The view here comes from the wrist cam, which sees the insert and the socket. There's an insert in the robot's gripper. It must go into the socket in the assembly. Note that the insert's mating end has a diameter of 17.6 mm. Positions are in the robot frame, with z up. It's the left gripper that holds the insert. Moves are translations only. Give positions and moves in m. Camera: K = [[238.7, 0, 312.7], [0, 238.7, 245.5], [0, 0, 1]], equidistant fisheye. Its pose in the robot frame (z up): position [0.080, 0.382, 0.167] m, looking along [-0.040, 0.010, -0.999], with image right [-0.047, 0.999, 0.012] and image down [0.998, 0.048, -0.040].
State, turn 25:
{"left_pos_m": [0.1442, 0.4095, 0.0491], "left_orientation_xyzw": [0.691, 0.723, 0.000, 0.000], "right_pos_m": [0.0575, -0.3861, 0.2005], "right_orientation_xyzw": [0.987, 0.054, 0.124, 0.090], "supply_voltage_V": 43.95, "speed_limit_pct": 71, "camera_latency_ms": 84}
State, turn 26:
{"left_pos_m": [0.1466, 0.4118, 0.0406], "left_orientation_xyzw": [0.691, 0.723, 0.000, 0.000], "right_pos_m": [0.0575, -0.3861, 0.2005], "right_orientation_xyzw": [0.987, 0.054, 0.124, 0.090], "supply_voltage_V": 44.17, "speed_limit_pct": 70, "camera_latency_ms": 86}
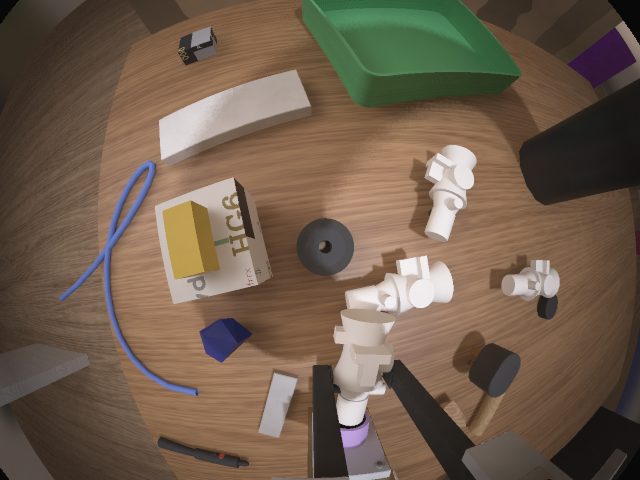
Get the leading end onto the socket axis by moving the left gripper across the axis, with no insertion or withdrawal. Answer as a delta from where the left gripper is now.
[0.0000, -0.0002, -0.0010]
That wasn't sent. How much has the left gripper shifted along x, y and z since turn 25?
[0.0024, 0.0023, -0.0085]
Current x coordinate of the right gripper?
0.0575
